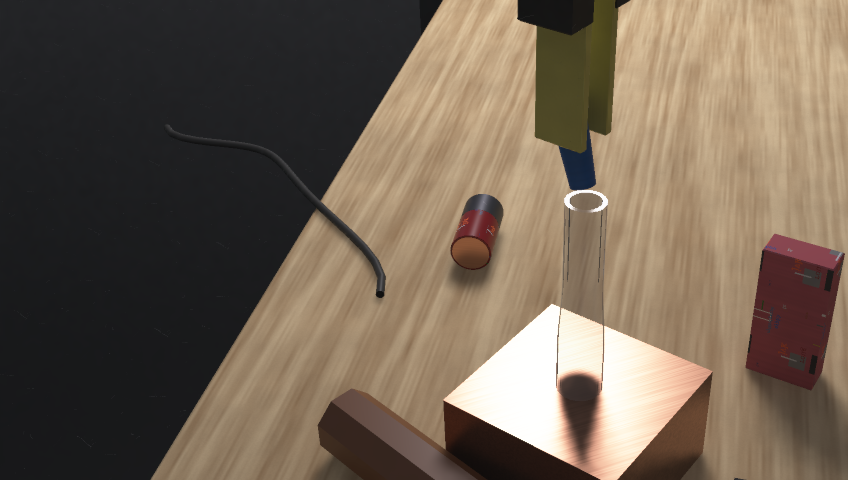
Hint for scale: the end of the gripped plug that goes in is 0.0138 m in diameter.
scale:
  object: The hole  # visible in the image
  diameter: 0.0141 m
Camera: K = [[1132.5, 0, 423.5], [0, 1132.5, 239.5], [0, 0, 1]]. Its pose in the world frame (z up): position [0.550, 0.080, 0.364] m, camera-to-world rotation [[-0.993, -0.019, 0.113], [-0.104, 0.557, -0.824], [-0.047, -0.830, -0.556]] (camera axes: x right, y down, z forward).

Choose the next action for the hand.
Tilt the gripped plug's rear end 12° to the right and 10° nearer to the camera, pivoting on its tip. Move the gripped plug 1.5 mm to the right and 1.0 mm nearer to the camera. Then slide it straight in.
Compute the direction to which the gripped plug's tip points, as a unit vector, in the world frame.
[-0.21, 0.18, -0.96]
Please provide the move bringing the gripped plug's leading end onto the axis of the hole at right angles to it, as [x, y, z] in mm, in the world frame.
[-1.5, 1.0, 0.0]
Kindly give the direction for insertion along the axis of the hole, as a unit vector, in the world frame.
[0.00, 0.00, -1.00]
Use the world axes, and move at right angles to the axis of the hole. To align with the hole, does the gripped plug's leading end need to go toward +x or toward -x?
-x
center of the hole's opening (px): (586, 201)
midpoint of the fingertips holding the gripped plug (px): (572, 135)
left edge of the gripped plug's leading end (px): (569, 187)
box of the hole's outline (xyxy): [569, 192, 602, 210]
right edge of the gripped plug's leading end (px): (596, 182)
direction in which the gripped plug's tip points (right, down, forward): [0.23, 0.90, 0.37]
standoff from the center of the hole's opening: 7.2 mm
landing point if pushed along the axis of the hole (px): (582, 199)
